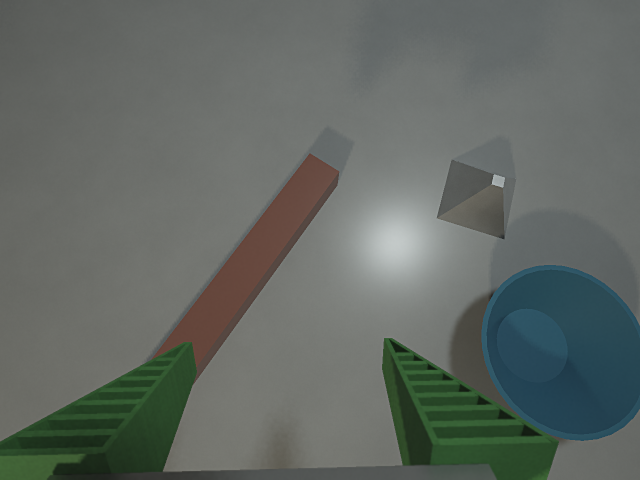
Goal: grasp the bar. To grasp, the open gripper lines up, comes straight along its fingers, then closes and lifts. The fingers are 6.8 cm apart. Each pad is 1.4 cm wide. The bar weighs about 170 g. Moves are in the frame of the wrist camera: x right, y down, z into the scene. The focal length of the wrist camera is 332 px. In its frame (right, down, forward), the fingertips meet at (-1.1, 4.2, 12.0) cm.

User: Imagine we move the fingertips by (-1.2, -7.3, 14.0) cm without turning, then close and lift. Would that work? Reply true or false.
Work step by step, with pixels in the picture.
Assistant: Open fingertips: (246, 200) and (333, 199)
Their height above the table: 2.4 cm
Way in: clear.
The fingers overlap it by 0.8 cm from their tips.
They meet a corner or a slope.
That's too steep for friction to hold.
Answer: false
